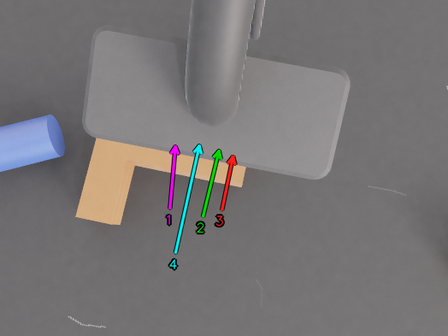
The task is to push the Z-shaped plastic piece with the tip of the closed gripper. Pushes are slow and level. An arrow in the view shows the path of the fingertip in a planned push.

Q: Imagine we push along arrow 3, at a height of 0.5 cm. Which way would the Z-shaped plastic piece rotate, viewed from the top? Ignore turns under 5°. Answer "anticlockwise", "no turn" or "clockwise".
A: anticlockwise
